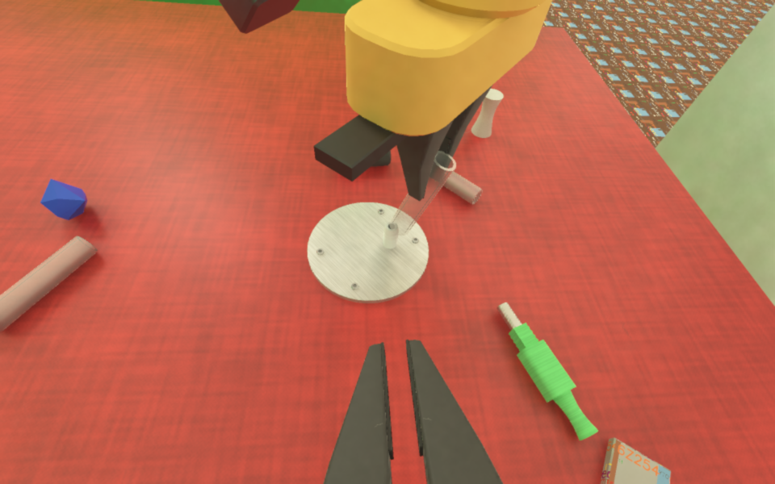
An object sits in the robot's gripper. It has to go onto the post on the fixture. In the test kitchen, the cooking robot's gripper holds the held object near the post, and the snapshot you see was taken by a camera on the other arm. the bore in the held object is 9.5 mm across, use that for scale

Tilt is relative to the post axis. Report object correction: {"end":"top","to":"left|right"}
{"end":"top","to":"left"}
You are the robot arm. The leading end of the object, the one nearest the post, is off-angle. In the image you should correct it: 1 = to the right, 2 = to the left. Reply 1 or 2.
1
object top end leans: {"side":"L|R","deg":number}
{"side":"R","deg":18}
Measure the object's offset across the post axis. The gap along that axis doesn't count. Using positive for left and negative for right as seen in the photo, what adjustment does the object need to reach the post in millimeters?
+4.4 mm
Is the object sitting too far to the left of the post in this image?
No
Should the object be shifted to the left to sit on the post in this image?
Yes
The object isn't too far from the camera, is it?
No, it isn't.
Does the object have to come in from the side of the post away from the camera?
No
